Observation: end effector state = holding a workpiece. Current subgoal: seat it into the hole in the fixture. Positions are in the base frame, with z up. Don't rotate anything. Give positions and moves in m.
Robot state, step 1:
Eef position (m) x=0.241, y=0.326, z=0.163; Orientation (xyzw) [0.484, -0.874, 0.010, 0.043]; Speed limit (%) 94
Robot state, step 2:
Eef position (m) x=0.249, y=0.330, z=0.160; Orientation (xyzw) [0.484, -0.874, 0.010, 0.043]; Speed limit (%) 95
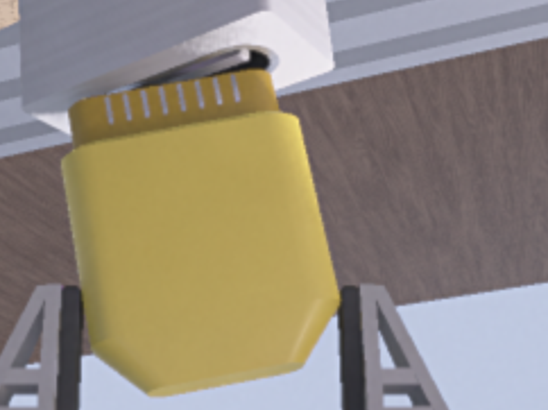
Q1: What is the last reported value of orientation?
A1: [0.484, -0.874, 0.010, 0.043]
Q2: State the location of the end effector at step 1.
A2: x=0.241, y=0.326, z=0.163
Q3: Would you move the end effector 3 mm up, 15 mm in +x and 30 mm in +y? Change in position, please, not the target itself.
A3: x=0.015, y=0.030, z=0.003
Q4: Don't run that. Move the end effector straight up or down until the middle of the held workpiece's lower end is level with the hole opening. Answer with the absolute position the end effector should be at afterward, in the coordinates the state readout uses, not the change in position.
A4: x=0.249, y=0.330, z=0.159
